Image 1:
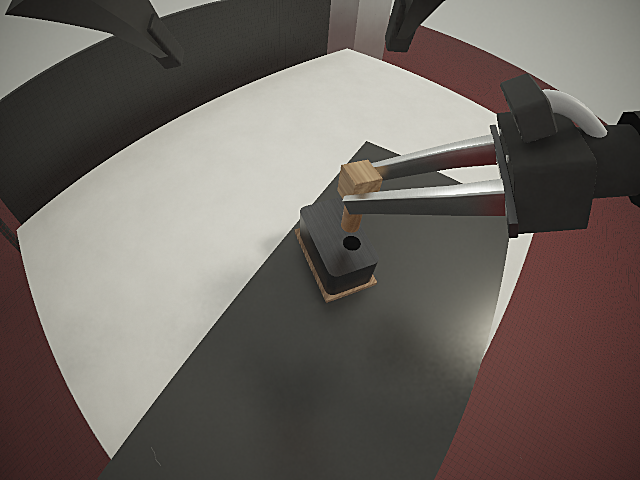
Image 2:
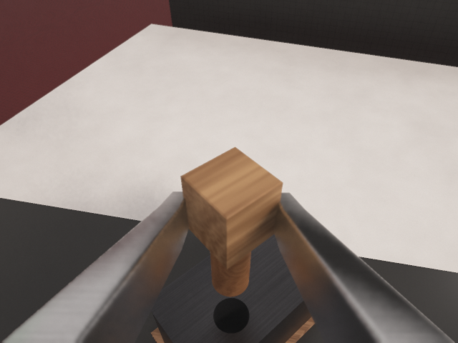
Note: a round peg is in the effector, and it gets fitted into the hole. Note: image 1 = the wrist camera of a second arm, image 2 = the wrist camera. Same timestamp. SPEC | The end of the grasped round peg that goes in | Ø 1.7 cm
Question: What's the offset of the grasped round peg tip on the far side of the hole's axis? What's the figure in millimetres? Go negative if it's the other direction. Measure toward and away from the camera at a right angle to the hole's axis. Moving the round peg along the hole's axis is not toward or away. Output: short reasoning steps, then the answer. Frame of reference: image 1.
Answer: Image 1: leading end at x=349, y=226, hole at x=351, y=243
Image 2: leading end at x=230, y=281, hole at x=231, y=315
Let g be the gap along the axis, d the offset away from image 1's camera, and s the offset to the right in image 1
s ≈ -5.2 mm
In image 1 it looks 14.1 mm out along the axis: 0.59 g + 0.81 d + 0.01 s = 14.1
In image 2 it looks 0.4 mm across the axis (right is positive): 1.0 d + 0.02 s = 0.4
Solving: g = 23.3 mm, d = 0.5 mm
So: 0.5
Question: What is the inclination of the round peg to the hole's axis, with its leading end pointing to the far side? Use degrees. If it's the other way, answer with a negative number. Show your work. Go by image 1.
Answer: If it were straight, the round peg would be seen about 39° from end-on
It's seen about 41° from end-on
Its rear end leans 41 - 39 = 2° to the far side, so its leading end points to the near side
So: -2
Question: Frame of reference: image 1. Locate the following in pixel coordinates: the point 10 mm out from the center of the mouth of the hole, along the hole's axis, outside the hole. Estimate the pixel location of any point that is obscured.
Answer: x=353, y=237
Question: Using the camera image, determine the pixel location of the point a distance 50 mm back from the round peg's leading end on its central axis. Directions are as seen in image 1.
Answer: x=358, y=187
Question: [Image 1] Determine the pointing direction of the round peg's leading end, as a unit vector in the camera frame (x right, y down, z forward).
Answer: [-0.07, 0.62, 0.78]
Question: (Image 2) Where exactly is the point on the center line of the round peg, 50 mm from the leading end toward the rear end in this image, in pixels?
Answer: x=231, y=211
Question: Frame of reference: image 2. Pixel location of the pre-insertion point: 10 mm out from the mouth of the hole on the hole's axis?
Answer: x=230, y=305
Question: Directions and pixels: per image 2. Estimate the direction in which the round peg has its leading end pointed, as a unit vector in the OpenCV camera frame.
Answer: [0.00, 0.73, 0.69]
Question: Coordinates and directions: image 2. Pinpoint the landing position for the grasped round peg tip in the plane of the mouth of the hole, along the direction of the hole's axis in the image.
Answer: x=231, y=304
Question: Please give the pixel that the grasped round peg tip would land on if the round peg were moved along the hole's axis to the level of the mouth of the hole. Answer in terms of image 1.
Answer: x=346, y=241
